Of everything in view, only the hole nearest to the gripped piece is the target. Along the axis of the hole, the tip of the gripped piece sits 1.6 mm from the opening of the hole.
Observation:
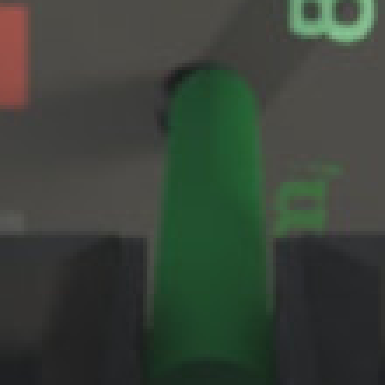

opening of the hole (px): (202, 106)
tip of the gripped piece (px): (214, 110)
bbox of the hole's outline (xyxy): [155, 60, 249, 151]
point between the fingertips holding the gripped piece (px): (210, 322)
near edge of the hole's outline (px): (202, 60)
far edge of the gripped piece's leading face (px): (214, 151)
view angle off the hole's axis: 16 degrees
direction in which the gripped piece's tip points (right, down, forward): [0.01, -0.12, 0.99]
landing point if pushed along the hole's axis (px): (214, 105)
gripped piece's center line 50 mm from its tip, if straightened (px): (216, 350)
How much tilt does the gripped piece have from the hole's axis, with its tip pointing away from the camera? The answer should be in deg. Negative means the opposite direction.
0
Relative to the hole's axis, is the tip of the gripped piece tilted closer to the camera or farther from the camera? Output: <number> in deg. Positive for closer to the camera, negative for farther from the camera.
0
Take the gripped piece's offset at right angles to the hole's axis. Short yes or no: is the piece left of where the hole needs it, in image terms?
No
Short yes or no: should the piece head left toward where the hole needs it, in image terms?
Yes
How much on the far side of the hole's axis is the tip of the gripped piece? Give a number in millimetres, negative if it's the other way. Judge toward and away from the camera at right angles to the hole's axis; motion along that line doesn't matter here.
-0.1
